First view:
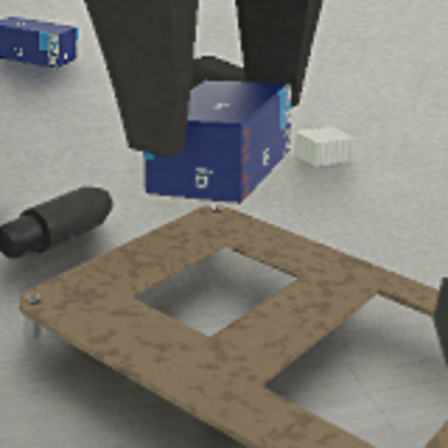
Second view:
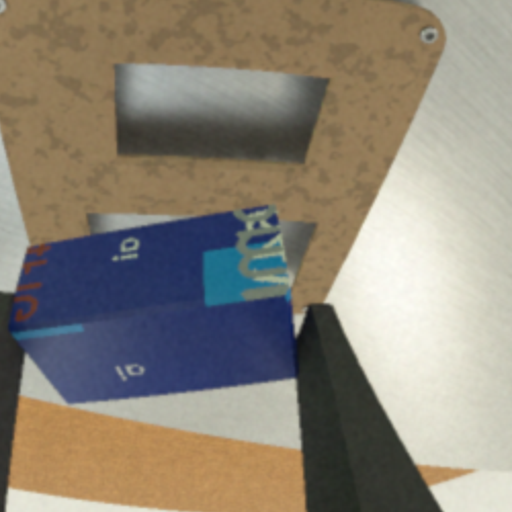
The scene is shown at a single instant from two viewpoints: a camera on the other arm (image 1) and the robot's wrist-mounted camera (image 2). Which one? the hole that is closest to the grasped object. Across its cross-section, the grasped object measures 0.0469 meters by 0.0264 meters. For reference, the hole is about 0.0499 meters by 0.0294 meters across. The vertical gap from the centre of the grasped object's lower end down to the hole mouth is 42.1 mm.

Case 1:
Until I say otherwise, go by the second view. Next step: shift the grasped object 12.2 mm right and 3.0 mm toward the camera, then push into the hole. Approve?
Not yet. Tilt the grasped object's back end 8° away from the camera, pivoting on its leading end. Twist it 16° clockwise, as seen from its back end. Then make that move, and push it straight in.
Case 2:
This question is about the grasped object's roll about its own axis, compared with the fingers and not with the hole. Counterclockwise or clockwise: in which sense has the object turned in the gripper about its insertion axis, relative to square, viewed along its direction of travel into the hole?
Counterclockwise
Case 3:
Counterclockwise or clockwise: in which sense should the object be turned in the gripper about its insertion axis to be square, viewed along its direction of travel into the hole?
Clockwise
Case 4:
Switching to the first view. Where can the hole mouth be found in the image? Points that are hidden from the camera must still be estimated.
[218, 283]
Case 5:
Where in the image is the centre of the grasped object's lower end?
[222, 172]
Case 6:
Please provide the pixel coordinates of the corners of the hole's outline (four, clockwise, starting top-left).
[130, 293], [225, 242], [300, 273], [210, 333]
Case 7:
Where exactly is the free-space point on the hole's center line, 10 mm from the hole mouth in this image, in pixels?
[222, 255]
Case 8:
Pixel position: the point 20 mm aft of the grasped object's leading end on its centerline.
[221, 102]
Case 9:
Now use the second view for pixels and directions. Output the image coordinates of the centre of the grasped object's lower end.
[163, 270]
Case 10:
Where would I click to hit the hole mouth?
[217, 120]
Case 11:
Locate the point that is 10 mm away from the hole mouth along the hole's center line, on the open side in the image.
[219, 147]
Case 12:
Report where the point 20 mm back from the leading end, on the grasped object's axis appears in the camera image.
[160, 355]
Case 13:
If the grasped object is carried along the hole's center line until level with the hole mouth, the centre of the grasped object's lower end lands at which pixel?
[167, 129]
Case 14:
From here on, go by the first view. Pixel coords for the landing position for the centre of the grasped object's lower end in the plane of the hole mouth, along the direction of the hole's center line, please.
[206, 302]
